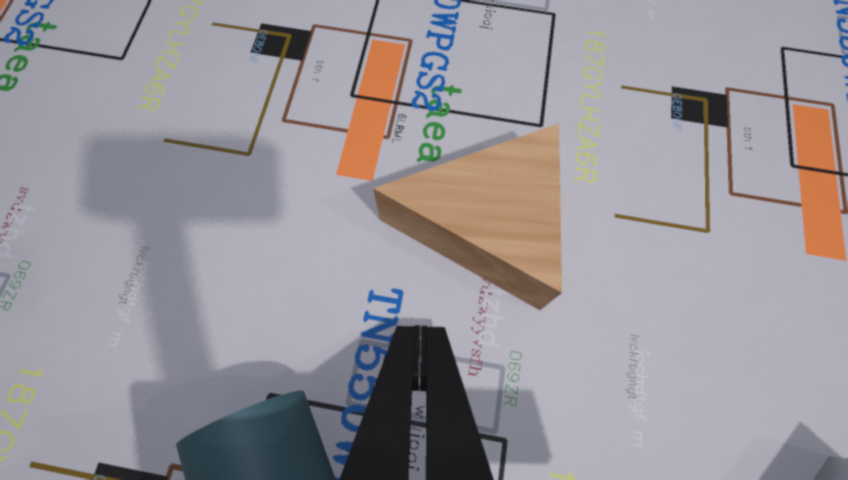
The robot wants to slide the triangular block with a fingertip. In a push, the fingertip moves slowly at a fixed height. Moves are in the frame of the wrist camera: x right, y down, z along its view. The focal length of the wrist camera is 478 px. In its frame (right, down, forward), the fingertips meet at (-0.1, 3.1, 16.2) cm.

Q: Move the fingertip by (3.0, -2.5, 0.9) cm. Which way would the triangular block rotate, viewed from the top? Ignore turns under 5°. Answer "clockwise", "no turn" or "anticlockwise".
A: anticlockwise

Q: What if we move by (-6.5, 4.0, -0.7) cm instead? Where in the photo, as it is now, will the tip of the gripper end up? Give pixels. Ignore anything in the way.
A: (221, 459)
